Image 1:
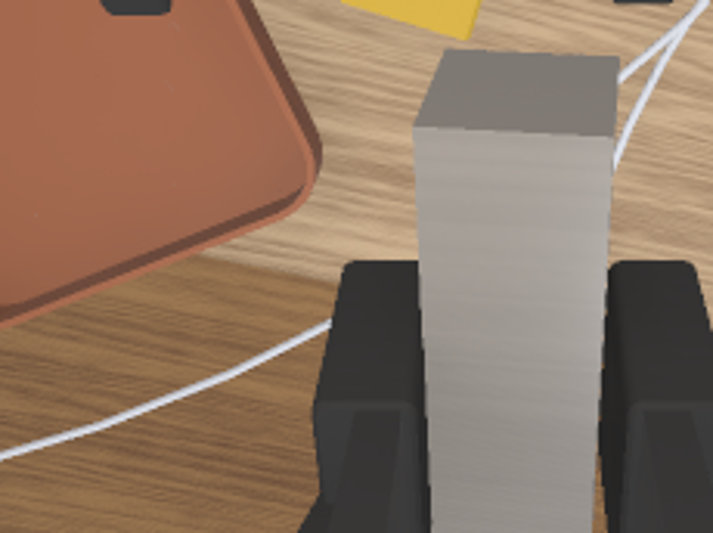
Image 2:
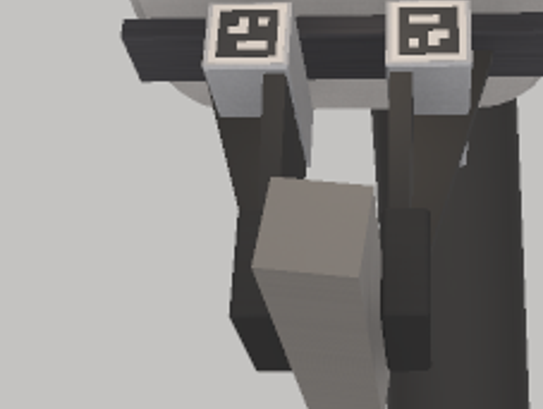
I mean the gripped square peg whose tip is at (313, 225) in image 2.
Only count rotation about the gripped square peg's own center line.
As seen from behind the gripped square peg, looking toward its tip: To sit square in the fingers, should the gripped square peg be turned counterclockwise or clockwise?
clockwise

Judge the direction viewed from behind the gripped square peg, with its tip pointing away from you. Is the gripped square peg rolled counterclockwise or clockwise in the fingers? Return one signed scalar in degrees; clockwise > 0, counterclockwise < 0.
-7

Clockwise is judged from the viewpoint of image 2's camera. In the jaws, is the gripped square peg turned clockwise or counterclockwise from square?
clockwise

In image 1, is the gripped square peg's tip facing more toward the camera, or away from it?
toward

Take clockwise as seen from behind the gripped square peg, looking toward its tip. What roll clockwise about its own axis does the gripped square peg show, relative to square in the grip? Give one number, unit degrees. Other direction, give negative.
-7
